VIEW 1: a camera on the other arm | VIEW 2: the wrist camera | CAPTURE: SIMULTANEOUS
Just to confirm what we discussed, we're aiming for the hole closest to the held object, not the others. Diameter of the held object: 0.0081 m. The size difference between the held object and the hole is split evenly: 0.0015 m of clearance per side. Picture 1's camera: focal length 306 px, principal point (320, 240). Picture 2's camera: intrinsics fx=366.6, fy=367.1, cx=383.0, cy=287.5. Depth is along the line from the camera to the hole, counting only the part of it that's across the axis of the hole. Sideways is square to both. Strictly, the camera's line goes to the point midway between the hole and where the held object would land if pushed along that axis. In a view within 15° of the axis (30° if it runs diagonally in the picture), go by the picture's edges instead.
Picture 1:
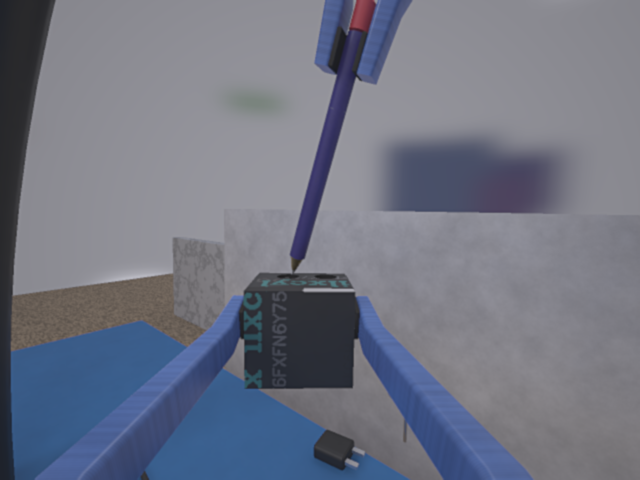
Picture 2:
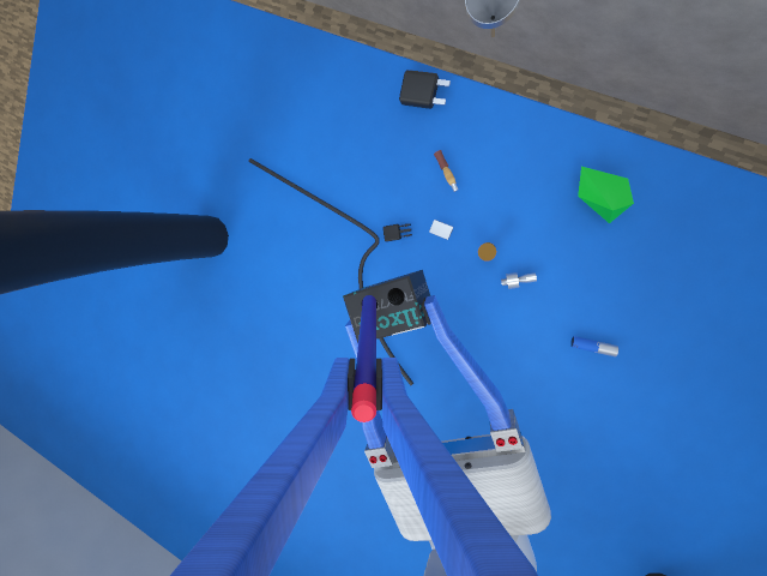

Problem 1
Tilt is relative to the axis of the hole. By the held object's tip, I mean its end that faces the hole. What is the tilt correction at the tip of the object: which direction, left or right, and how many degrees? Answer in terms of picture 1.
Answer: Right, 13°
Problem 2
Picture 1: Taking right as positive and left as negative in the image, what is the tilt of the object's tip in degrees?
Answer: -13°
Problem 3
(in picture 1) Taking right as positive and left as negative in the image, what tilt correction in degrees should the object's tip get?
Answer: 13°
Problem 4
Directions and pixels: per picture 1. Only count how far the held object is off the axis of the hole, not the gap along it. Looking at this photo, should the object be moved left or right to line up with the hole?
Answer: It should be moved left.
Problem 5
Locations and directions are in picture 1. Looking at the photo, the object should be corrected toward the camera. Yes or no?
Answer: Yes
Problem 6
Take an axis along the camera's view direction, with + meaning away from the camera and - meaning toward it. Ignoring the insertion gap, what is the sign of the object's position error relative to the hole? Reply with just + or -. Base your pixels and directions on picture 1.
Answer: +
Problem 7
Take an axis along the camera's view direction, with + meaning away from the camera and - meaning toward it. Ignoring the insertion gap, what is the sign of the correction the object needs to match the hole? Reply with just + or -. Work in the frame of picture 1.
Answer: -
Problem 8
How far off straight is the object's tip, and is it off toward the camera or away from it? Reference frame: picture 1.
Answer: 15°, away from the camera
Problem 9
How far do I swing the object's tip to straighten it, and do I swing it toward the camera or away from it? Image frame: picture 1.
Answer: 15°, toward the camera
